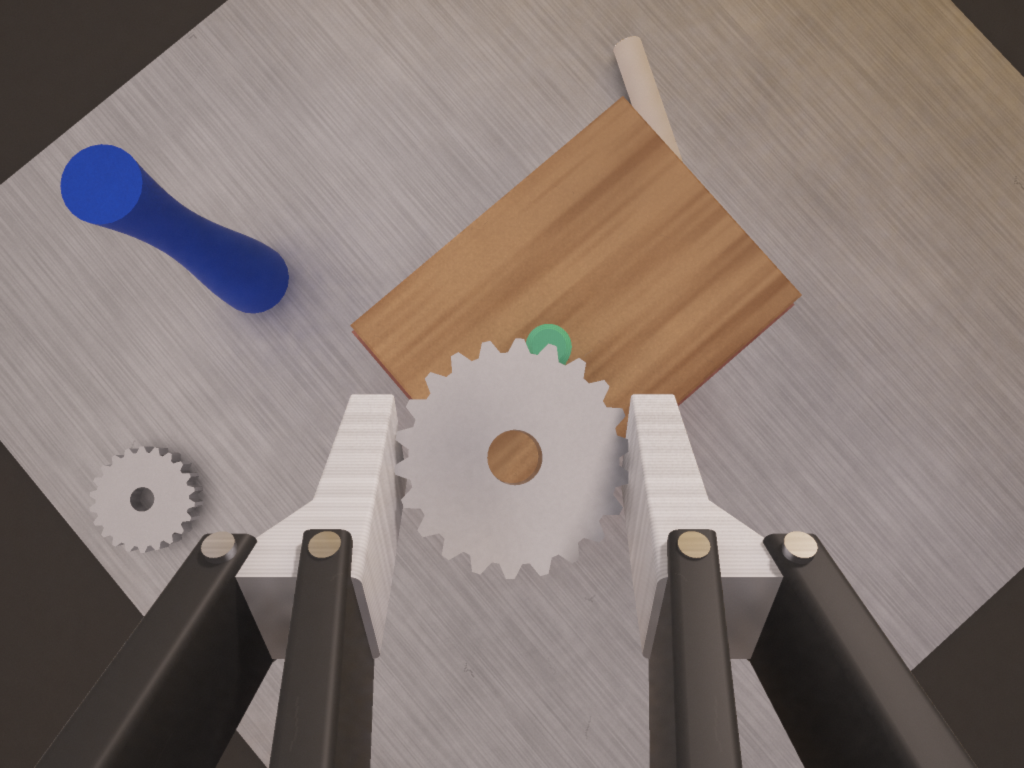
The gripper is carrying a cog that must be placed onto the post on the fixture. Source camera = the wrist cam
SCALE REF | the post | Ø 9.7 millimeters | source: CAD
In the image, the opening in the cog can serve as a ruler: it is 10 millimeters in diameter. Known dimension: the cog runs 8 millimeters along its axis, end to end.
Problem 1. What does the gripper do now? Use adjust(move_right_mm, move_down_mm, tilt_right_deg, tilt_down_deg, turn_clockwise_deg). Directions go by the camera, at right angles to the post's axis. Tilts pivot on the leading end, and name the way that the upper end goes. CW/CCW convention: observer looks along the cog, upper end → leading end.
adjust(7.3, -22.7, -4, 0, 0)
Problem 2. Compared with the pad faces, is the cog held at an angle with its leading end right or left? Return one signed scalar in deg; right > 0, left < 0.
-4
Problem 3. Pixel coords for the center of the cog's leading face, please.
(512, 456)
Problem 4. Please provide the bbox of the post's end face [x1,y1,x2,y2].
[531, 328, 565, 362]
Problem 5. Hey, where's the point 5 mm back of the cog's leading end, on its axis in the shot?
(513, 457)
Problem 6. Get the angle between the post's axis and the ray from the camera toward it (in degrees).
8 degrees
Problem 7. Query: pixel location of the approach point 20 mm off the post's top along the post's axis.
(552, 331)
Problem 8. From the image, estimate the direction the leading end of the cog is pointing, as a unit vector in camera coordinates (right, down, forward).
[-0.07, 0.08, 0.99]
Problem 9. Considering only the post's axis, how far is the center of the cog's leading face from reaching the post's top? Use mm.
Can't tell exactly when looking along the axis: about 9 to 26 mm. A side view would settle it.
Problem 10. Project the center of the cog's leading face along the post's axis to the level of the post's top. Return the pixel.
(513, 456)
